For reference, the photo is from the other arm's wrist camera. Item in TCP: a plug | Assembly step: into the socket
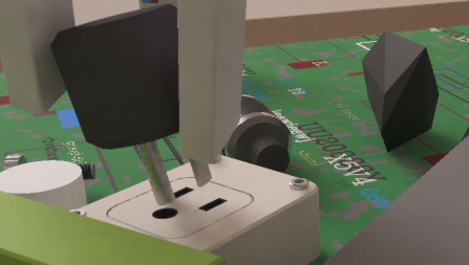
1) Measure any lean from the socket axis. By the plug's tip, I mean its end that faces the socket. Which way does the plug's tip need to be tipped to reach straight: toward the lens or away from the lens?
Away from the lens, by 8.5°.

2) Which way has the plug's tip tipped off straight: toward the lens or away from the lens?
Toward the lens, by 8.5°.

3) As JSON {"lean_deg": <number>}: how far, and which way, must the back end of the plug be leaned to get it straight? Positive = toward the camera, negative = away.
{"lean_deg": 8.5}

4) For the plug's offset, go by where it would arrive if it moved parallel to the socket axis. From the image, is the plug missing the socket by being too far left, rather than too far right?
Yes

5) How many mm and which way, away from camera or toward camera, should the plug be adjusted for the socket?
1 mm away from the camera.

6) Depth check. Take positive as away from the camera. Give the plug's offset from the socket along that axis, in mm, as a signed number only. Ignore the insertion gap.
-1

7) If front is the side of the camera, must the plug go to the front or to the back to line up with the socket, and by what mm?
To the back, 1 mm.

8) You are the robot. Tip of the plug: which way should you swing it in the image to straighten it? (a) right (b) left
b

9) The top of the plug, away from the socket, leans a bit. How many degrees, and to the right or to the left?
11.6° to the left
